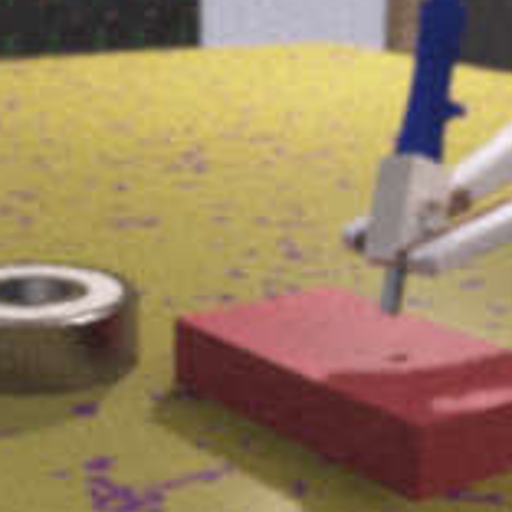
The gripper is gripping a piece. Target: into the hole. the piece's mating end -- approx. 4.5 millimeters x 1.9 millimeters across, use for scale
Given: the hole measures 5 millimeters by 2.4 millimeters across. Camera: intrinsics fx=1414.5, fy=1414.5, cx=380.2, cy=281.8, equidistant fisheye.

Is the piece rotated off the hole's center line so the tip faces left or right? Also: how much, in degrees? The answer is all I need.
7° left

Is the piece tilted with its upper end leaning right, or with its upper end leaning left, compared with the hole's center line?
Right
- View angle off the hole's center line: 71°
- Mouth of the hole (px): [399, 358]
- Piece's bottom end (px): [390, 314]
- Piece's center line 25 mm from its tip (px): [414, 180]
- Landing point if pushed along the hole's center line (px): [388, 356]

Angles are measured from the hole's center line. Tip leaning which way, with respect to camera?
Toward the camera.

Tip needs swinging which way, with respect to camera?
Away from the camera.
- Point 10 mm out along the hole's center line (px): [402, 304]
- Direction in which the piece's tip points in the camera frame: [-0.17, 0.97, -0.19]
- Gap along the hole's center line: 7.8 mm

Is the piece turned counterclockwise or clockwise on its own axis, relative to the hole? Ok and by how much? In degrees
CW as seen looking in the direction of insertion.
Unclear from this view: probably between 37° clockwise and 24° counterclockwise. A closer look or another angle would help.
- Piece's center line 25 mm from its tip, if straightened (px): [397, 176]

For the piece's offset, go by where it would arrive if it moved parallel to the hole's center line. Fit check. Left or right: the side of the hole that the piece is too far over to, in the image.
Left
